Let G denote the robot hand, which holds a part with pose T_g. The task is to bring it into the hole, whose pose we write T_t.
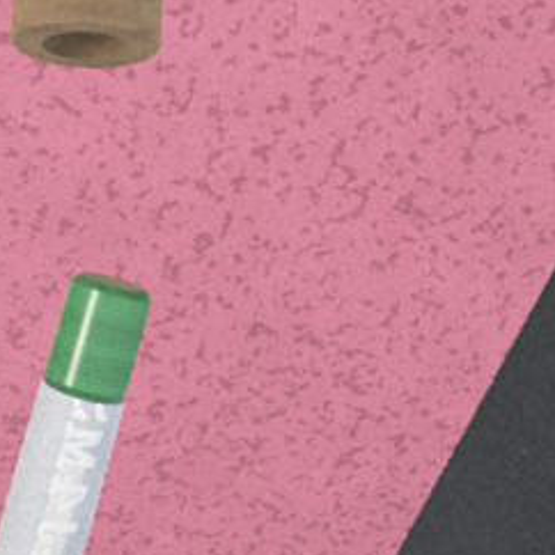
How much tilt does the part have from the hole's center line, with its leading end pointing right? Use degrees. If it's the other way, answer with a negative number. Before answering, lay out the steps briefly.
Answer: Leading end at [114, 280]
20 mm back along its center line: [67, 448]
If it were straight, that would be at [106, 460]
The difference has a component of 40.1 px left
At about 8.54 px/mm, that's 40.1 / 8.54 = 4.7 mm
Its back end leans asin(4.7 / 20) = 14° that way, so its leading end points right
=> 14

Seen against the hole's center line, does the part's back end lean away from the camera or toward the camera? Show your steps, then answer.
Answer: If it were straight, the part would be seen about 86° from end-on
It's seen about 97° from end-on
Its back end leans 97 - 86 = 11° away from the camera, so its leading end points toward the camera
=> Away

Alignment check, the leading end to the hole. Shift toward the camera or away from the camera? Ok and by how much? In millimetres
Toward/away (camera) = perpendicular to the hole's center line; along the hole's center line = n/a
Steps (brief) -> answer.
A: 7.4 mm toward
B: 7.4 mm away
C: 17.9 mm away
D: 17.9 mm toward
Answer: Leading end at [114, 280], hole at [86, 46]
Gap along the axis ≈ 27.8 mm
Pushed straight in, it lands at [123, 66]
Its miss has a component of 17.5 px away from the camera
Scale that way ≈ 2.35 px/mm
Offset = 17.5 / 2.35 = 7.4 mm
=> A

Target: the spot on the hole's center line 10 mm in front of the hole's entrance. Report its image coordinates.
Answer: [81, 124]
